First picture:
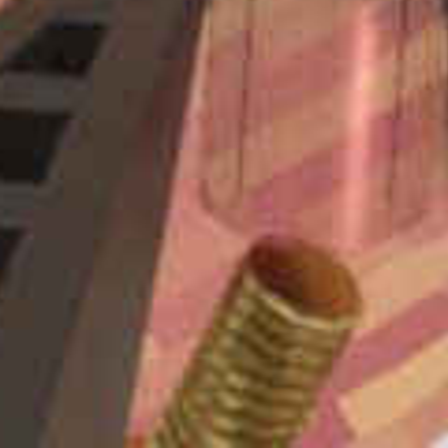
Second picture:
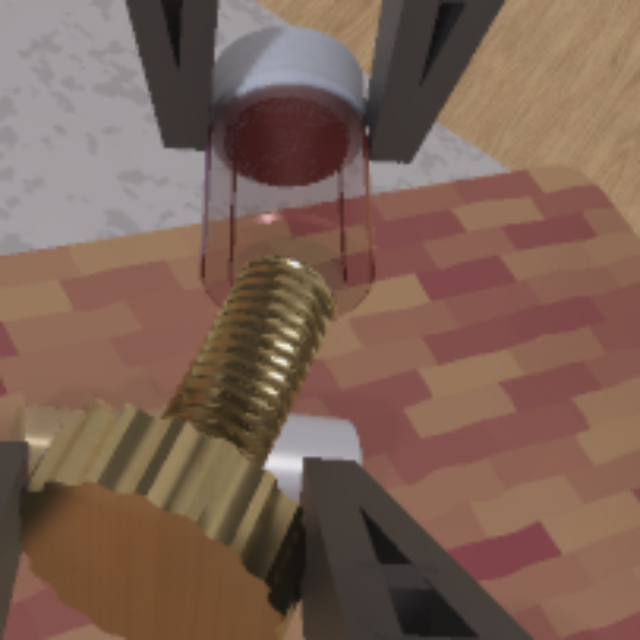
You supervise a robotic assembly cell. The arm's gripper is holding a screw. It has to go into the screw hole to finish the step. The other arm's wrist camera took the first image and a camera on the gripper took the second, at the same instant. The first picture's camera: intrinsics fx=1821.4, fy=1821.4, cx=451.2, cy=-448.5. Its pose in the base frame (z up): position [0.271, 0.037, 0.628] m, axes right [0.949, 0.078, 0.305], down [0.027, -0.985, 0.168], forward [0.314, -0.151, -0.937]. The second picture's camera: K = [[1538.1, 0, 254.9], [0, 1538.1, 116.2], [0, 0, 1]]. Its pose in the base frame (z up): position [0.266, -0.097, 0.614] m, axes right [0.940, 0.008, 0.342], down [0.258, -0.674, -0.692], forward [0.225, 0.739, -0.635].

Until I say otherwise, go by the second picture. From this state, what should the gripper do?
Tilt the screw's back end 21 deg right, pivoting on its tip. Shift the screw 2.7 mm away from the camera. Then push it straight in.
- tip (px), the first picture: (306, 276)
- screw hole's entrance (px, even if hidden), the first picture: (314, 194)
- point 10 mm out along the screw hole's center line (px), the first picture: (302, 348)
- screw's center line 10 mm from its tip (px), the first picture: (234, 416)
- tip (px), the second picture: (289, 290)
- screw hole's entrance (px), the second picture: (287, 276)
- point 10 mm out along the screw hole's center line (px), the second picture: (288, 380)
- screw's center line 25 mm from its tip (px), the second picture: (149, 566)
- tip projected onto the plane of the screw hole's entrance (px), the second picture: (289, 253)
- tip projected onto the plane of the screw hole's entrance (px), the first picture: (310, 217)
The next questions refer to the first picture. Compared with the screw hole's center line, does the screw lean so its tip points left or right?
right
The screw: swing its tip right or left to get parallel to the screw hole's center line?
left
